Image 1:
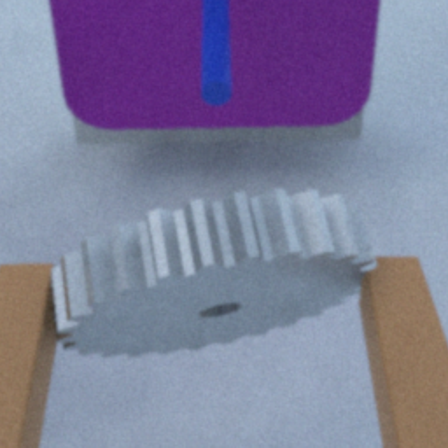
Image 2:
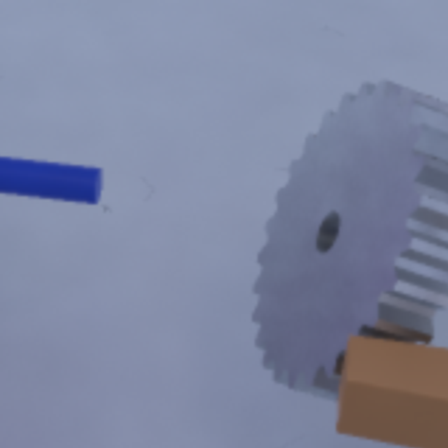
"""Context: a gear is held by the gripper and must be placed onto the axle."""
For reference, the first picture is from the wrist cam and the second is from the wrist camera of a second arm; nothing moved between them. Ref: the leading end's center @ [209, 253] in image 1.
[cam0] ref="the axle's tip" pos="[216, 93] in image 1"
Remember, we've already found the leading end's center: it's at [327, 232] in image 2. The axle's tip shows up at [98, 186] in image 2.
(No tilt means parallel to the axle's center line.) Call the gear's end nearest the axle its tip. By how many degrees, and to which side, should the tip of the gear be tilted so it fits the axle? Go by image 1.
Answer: 11.0° to the right
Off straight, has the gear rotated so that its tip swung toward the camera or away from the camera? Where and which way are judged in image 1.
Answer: Toward the camera
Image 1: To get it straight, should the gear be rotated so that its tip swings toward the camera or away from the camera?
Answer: Away from the camera
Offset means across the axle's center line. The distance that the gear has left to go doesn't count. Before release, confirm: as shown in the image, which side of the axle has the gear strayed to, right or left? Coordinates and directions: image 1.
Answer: Left
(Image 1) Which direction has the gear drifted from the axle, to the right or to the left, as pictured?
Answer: It has drifted to the left.
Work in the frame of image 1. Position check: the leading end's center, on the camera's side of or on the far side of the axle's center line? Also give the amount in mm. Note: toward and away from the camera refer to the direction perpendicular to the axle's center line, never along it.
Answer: far side, 2.5 mm
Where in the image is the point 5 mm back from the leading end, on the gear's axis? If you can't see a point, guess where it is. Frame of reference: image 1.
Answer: [215, 287]
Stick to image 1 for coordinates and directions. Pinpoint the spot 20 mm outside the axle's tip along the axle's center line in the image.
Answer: [216, 174]
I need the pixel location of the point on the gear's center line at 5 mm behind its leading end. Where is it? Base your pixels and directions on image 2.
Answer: [358, 242]
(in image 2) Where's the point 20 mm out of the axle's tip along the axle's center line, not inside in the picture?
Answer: [235, 202]
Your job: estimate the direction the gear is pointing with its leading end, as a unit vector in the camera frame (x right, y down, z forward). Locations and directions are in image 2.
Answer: [-0.92, -0.28, -0.29]
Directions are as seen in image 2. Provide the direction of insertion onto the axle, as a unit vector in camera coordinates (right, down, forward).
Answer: [-0.98, -0.12, 0.13]
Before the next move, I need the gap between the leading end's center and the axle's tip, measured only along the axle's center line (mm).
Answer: 33.6 mm
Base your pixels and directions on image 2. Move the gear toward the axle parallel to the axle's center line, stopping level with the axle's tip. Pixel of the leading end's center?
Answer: [97, 204]
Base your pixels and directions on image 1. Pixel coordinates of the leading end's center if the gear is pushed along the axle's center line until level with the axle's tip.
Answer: [209, 105]
